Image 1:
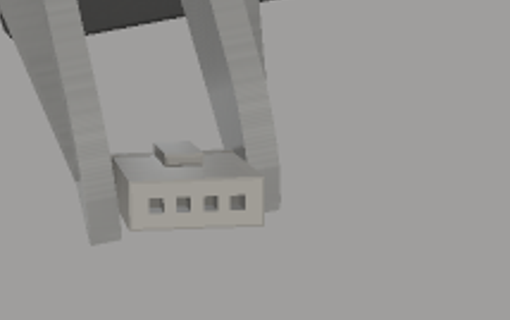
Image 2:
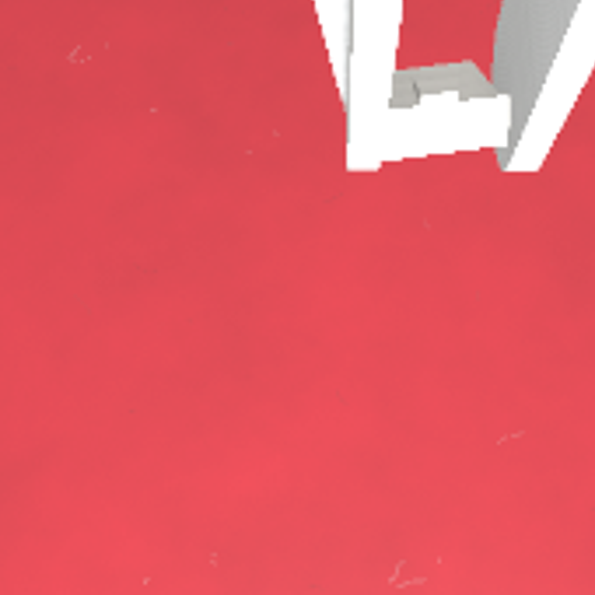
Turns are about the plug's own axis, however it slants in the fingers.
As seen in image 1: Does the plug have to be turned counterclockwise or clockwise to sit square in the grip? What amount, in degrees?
Counterclockwise, 8.5°
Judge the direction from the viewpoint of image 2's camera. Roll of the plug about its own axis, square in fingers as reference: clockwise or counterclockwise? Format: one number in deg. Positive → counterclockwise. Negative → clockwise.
8.5
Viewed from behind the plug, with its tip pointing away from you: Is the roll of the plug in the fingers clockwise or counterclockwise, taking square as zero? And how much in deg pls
Counterclockwise, 8.5°
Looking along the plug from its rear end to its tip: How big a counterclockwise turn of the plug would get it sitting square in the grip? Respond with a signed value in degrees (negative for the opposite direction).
-8.5
